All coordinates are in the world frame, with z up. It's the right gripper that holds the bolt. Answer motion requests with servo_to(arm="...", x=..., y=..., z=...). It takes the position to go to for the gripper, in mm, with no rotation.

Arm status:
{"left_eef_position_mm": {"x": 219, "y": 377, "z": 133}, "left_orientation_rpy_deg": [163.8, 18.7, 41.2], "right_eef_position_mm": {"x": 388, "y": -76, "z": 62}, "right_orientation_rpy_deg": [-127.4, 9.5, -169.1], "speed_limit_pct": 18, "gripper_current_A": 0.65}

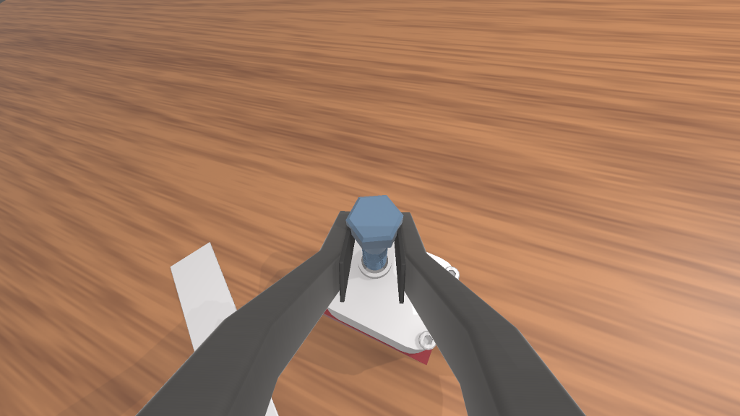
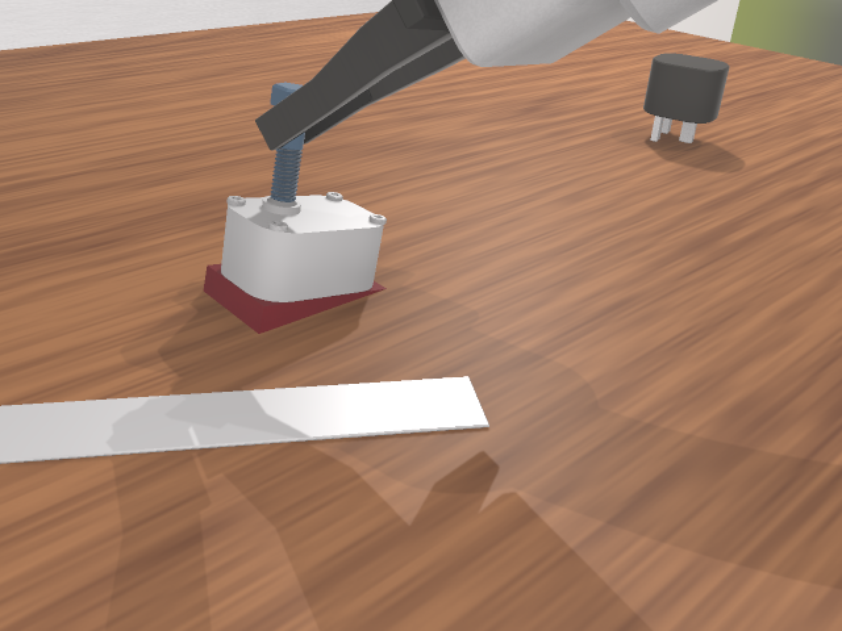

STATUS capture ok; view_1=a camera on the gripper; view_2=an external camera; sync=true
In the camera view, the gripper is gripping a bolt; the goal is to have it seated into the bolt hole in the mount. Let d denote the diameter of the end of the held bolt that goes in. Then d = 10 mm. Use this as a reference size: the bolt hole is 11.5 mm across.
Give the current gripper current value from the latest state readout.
0.65 A
